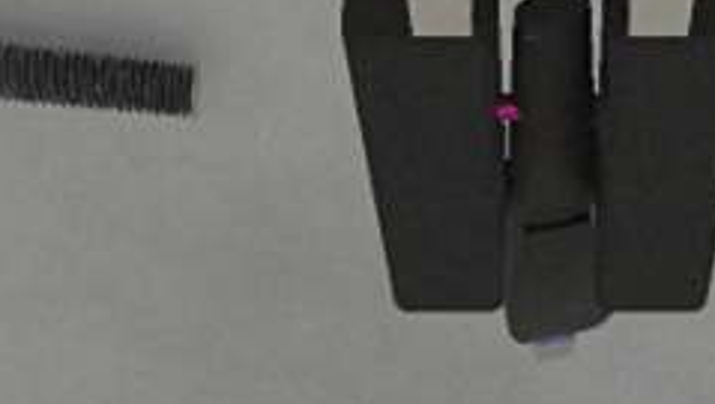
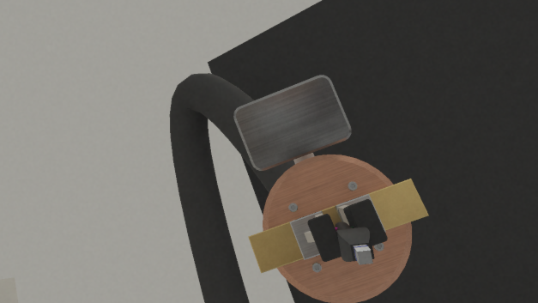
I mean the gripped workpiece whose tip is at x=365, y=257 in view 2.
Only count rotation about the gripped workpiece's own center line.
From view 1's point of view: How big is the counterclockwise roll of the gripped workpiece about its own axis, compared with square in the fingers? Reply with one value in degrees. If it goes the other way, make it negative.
+12
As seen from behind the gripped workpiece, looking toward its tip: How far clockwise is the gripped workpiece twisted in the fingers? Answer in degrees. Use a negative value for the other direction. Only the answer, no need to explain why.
-12
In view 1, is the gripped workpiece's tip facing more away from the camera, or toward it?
Away
